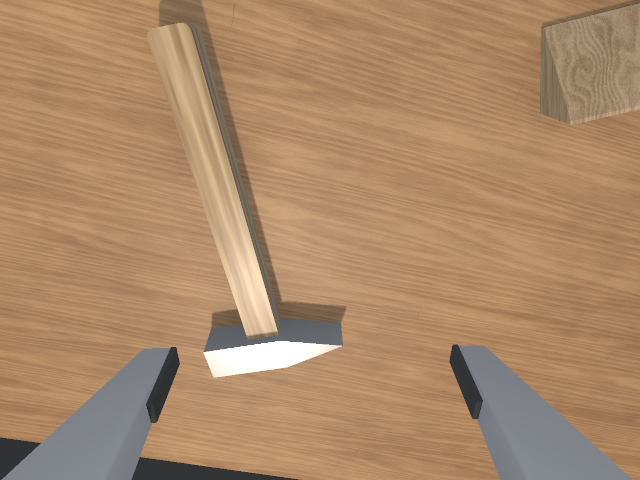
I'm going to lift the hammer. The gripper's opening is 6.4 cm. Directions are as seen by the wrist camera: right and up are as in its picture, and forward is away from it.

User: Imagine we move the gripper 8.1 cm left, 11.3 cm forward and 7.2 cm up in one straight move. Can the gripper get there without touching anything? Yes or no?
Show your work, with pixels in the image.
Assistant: Path of the gripper's tip: (315, 353) to (158, 150)
Height above the table: 16.7 cm to 3.2 cm
Nothing is in the way.
Answer: Yes

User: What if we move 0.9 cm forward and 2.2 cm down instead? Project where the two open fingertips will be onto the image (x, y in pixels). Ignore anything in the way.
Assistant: (190, 429) and (439, 426)

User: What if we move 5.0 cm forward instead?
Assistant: (226, 315) and (406, 314)

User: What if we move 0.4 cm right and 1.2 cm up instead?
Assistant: (195, 301) and (467, 299)

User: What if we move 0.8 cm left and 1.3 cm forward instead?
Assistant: (164, 342) and (404, 340)

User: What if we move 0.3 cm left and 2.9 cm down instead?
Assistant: (167, 479) and (439, 475)

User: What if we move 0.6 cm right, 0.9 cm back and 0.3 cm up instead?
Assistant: (190, 350) and (489, 347)

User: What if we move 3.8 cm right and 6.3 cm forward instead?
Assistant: (331, 309) and (495, 308)
